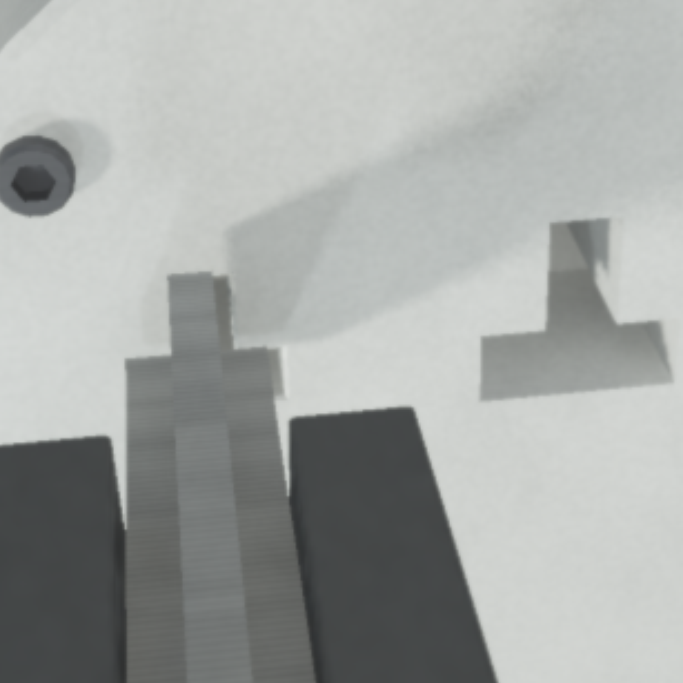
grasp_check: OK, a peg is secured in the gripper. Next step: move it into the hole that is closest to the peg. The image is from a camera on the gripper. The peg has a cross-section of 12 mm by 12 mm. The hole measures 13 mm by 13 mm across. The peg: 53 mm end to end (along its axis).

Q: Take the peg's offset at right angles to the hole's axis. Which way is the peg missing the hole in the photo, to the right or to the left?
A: It's missing it to the left.

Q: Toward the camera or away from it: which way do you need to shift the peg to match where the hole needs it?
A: Away

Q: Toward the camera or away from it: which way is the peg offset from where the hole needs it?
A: Toward

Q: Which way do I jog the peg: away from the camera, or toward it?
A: away
